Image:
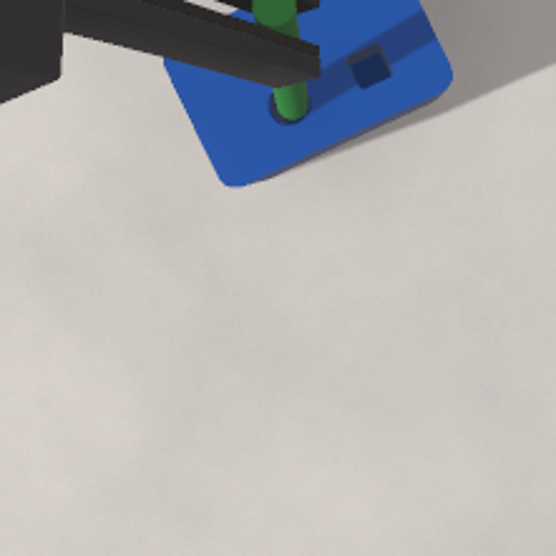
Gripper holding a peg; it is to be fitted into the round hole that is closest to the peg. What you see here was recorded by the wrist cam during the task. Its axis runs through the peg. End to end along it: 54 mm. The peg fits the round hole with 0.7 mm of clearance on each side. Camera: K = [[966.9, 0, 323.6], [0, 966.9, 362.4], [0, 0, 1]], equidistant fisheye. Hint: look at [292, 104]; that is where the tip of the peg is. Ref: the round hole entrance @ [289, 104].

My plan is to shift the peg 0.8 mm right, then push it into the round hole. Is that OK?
Not yet. That move goes the wrong way. Tilt the peg's back end 2.7° left and 12.8° toward the bottom of the picture, pivoting on its leading end. Shift the peg 0.8 mm left. Then guide it straight in.
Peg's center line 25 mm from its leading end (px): [285, 66]
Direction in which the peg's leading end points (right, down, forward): [0.02, 0.00, 1.00]

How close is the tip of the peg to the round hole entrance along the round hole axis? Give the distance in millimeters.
Hard to tell when looking along the axis: roughly 0 to 8 mm. A look from the side would settle it.
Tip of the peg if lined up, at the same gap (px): [288, 104]
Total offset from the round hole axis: 0.8 mm
